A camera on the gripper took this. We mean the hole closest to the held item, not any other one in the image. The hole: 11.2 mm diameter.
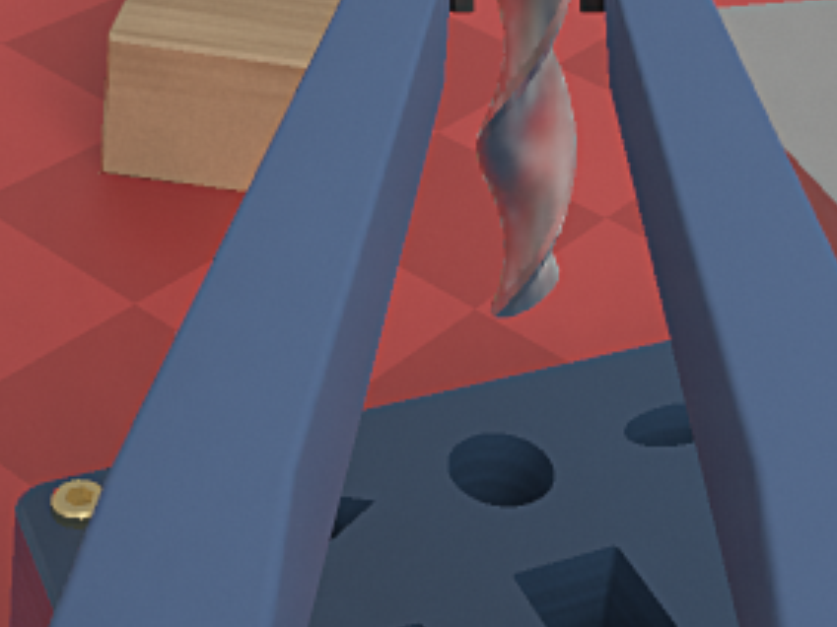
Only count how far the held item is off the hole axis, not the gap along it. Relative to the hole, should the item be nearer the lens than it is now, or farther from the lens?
Farther

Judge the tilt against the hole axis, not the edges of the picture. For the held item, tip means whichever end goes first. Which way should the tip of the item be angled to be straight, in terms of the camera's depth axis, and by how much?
Toward the camera, 7°

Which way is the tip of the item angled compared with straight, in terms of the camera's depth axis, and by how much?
Away from the camera, 7°

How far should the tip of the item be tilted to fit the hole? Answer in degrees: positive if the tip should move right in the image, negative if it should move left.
-7°

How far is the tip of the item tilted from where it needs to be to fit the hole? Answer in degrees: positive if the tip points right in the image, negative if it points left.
+7°

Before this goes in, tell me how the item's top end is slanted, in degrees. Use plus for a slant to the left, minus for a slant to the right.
+7°
